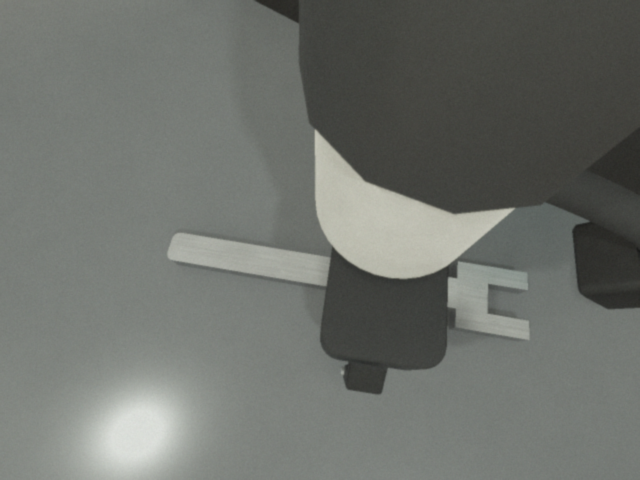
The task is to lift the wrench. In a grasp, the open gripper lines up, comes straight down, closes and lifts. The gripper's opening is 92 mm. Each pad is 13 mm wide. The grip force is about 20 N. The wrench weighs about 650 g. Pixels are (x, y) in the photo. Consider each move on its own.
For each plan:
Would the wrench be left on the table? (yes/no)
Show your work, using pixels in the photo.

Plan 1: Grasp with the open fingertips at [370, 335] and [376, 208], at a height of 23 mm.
Way in: clear.
Between the pads: nothing. They close 10 mm short of it.
Answer: yes

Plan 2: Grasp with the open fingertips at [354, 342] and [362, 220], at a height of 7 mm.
Way in: clear.
The fingers overlap it by 5 mm from their tips.
Width at the pads: 22 mm
Once gripped, the pads press on it head-on.
Weight: about 650 g
Center of mass: [360, 279], 1 mm horizontally from the middle of where it's gripped
The pads can hold that.
Answer: no

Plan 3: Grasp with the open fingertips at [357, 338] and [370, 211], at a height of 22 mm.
Way in: clear.
Between the pads: nothing. They close 10 mm short of it.
Answer: yes
